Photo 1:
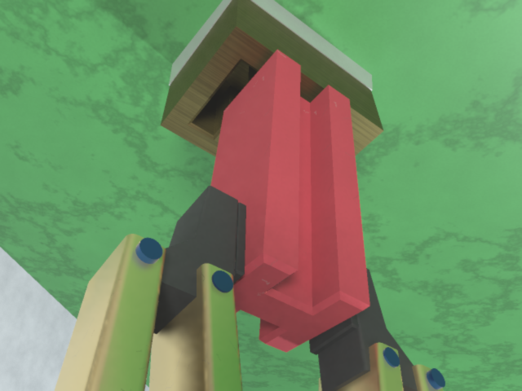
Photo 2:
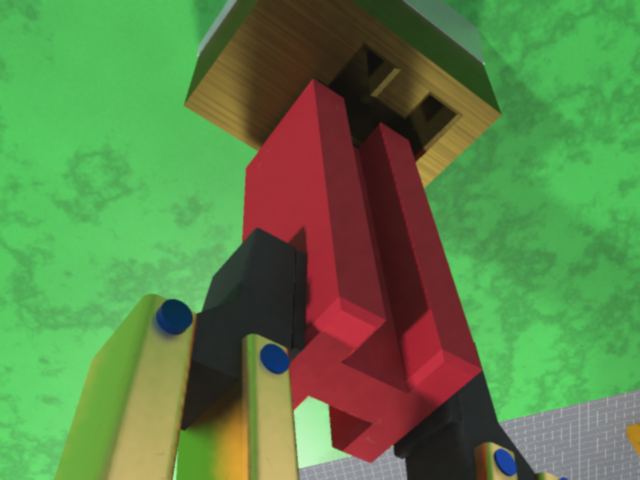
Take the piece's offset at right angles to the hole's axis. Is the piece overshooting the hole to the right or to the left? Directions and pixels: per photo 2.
left

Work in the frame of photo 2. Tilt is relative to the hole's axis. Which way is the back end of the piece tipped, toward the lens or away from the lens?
Toward the lens

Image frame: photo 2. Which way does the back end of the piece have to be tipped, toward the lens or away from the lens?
Away from the lens

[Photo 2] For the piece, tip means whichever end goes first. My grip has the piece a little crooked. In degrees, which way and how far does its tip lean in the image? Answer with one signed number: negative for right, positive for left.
4°

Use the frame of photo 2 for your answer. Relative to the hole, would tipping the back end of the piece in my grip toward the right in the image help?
No

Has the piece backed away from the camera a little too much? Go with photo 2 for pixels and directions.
Yes

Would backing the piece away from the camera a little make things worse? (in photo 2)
Yes
